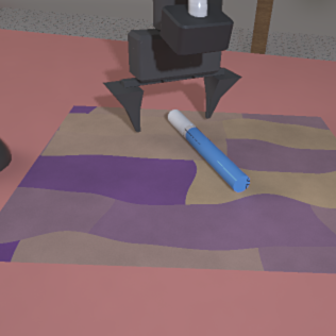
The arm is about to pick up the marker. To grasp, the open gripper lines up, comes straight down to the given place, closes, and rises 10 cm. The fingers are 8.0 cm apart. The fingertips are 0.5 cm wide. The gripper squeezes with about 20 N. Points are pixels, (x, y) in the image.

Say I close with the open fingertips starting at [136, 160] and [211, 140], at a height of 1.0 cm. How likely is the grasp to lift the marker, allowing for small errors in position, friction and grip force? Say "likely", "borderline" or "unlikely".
borderline
